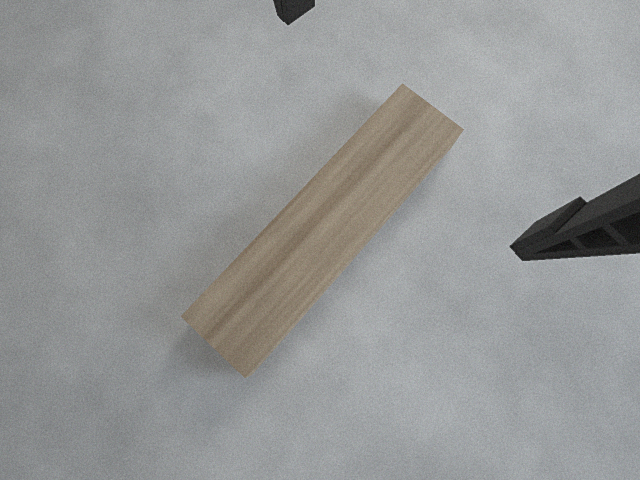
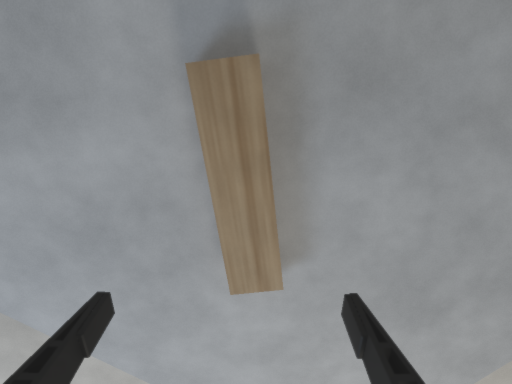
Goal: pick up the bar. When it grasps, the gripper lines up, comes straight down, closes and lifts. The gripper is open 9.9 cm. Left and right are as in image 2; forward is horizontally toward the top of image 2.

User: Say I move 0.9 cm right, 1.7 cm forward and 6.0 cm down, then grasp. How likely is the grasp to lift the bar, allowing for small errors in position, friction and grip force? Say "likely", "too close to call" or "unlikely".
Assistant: unlikely
